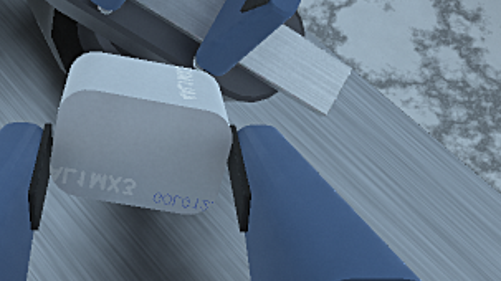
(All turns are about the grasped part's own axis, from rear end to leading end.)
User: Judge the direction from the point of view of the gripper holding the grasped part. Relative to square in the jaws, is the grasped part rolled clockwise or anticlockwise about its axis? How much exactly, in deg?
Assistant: clockwise, 10 degrees
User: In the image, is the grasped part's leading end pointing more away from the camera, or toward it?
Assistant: away
